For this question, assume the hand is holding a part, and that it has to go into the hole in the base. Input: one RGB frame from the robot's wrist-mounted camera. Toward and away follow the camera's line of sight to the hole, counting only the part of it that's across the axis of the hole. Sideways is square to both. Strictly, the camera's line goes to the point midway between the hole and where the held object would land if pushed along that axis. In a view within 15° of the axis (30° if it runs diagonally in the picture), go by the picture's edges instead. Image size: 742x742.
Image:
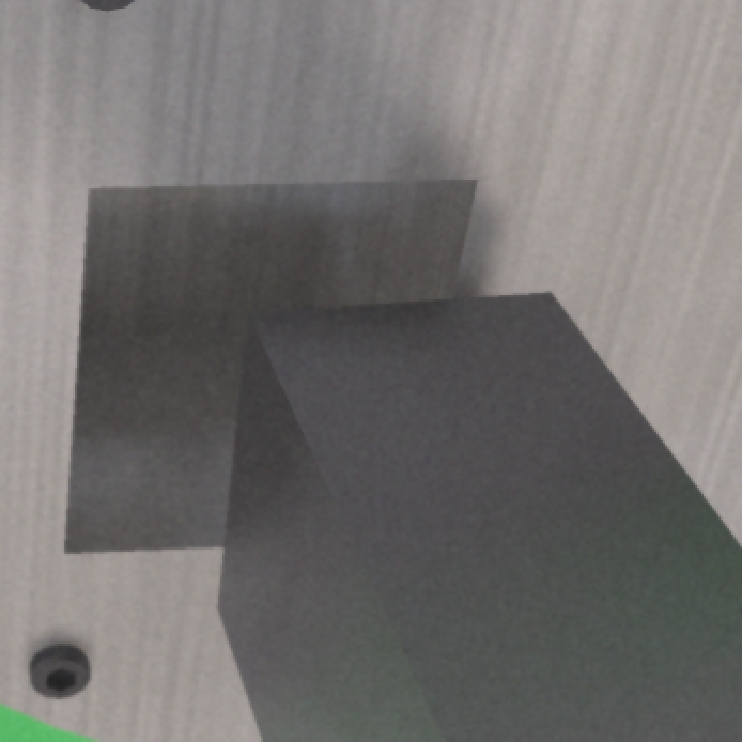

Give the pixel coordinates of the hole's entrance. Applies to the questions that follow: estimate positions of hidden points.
[258, 378]
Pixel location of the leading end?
[372, 452]
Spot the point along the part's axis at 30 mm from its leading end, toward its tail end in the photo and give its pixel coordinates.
[498, 699]
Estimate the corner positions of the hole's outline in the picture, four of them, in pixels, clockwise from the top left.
[88, 187], [477, 179], [402, 540], [63, 554]
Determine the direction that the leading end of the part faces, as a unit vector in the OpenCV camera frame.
[-0.12, -0.52, 0.84]
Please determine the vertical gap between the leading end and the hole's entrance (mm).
5.8 mm
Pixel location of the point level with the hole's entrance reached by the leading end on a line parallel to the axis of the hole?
[355, 413]
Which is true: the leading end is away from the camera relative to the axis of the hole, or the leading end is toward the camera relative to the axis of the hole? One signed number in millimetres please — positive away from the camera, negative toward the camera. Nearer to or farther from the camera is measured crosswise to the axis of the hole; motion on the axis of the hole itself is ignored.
8.2
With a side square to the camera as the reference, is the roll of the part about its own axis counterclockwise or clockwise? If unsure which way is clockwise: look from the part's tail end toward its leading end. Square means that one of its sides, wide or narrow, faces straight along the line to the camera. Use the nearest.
Clockwise
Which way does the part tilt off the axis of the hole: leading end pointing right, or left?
Left
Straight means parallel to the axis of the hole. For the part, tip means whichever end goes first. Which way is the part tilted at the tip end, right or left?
Left
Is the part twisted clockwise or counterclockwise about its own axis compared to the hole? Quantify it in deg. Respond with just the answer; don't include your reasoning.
Counterclockwise, 1.3 degrees
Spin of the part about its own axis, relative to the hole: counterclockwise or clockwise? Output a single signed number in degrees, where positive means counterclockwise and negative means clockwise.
1.3
